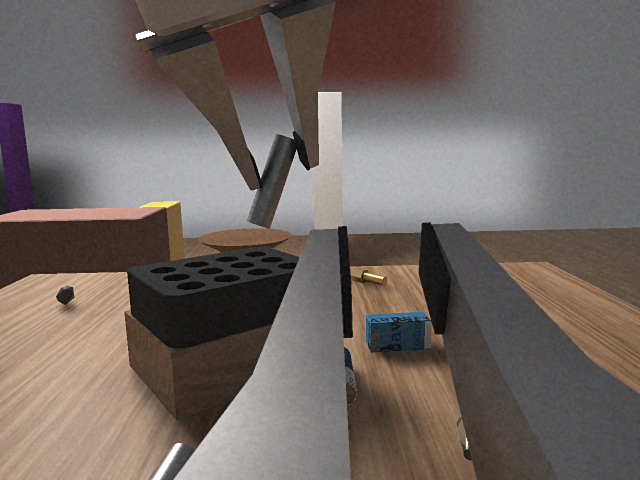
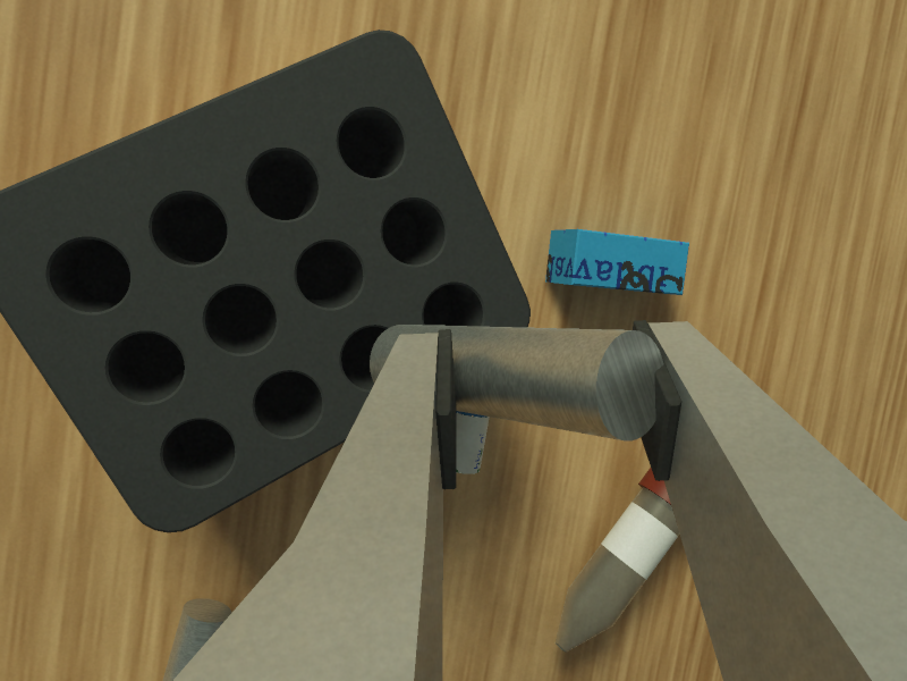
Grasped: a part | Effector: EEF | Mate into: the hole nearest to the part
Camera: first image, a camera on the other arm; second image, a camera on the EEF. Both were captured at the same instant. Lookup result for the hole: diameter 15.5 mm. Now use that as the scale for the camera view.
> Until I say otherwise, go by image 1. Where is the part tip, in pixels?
(258, 224)
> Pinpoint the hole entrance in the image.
(260, 271)
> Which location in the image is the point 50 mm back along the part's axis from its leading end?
(284, 148)
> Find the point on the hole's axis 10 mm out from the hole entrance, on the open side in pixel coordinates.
(259, 256)
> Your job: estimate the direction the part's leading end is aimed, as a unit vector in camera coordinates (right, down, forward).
[-0.32, 0.95, 0.03]
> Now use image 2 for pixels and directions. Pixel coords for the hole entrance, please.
(373, 358)
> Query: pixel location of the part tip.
(402, 362)
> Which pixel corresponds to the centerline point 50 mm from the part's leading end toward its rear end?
(597, 382)
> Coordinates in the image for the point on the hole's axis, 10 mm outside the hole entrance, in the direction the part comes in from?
(382, 365)
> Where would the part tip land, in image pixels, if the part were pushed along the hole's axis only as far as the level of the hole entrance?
(374, 343)
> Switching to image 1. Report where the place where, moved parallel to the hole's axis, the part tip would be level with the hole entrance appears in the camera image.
(260, 270)
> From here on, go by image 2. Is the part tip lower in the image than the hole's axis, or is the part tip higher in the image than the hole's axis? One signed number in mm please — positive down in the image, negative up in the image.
-3.9
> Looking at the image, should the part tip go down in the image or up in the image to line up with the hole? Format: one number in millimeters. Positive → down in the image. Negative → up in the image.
3.9
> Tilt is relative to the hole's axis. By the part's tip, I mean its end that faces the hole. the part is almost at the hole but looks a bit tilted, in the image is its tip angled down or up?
its tip is angled down.
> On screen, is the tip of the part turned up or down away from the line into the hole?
down
